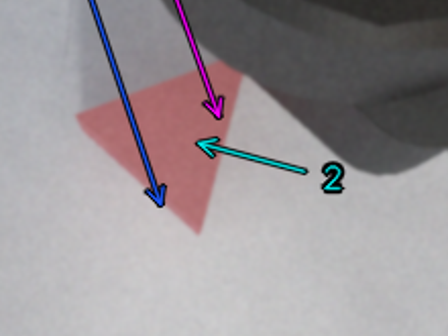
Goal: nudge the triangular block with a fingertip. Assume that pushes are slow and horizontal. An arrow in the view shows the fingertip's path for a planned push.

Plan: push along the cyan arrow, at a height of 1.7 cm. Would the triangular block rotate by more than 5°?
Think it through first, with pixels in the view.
The push goes from (304, 171) to (199, 143).
In the view, it goes mostly left.
The center of mass is at (175, 138).
The push's line passes through the center of mass.
Pushing left, through the center of mass, slides it with almost no turn.
Answer: No.
